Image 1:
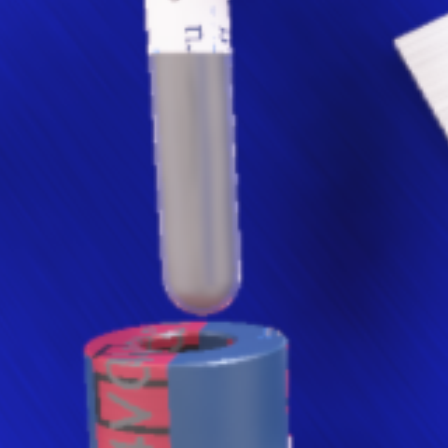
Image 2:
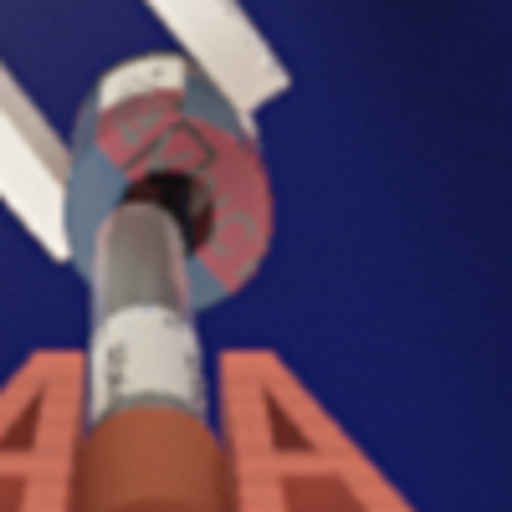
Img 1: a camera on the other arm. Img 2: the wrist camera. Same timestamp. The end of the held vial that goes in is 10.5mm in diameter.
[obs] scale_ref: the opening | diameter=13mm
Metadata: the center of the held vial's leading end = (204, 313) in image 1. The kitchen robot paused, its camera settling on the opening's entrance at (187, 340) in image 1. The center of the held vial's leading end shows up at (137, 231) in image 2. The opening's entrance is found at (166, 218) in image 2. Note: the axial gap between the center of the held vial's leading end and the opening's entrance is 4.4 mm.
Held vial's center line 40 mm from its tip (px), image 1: (187, 15)
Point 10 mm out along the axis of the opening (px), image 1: (184, 271)
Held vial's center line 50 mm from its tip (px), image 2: (148, 430)
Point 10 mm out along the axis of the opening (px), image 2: (167, 246)
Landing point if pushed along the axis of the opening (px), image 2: (138, 219)
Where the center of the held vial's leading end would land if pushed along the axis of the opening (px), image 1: (205, 344)
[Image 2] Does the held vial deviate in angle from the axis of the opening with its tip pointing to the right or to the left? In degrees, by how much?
Left, 2 degrees
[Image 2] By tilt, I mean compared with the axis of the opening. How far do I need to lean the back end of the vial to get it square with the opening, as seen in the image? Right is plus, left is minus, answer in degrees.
-2°
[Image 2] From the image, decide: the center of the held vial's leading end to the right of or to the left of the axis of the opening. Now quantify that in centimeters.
Left, 0.38 cm
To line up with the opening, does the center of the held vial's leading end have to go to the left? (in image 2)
No
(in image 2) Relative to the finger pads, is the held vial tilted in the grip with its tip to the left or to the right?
Left
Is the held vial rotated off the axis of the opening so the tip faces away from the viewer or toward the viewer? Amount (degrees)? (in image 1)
Toward, 2 degrees
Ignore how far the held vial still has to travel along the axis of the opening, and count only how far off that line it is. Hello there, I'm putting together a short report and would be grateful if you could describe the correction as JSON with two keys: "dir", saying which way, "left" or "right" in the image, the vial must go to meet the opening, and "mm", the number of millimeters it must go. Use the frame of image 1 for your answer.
{"dir": "left", "mm": 2.4}
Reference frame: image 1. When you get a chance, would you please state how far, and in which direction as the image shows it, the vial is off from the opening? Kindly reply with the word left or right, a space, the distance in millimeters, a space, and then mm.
right 2.4 mm
